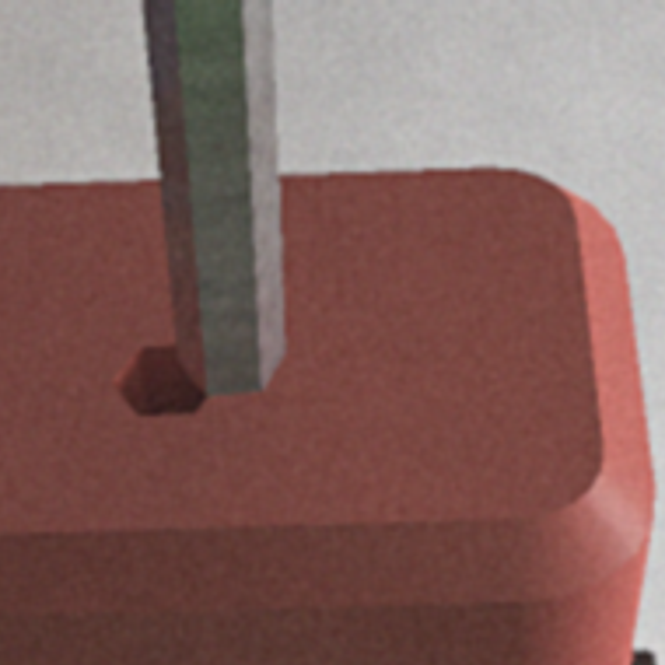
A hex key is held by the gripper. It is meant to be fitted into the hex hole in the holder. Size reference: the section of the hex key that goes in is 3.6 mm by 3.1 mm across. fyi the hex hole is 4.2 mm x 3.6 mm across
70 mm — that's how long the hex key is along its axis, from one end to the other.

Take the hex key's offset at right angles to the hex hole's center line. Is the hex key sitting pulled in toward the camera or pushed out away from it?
Pulled in toward the camera, 4.9 mm.
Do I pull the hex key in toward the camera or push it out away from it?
Push it out away from the camera, 4.9 mm.
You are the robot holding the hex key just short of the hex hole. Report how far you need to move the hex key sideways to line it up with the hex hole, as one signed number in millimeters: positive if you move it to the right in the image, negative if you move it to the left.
-2.3 mm
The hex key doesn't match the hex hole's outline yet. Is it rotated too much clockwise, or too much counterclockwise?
It's rotated too much counterclockwise.
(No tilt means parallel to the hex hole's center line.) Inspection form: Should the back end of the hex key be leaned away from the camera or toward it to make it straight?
The back end should be leaned 6° away from the camera.
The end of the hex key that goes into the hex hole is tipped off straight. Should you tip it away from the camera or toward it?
toward
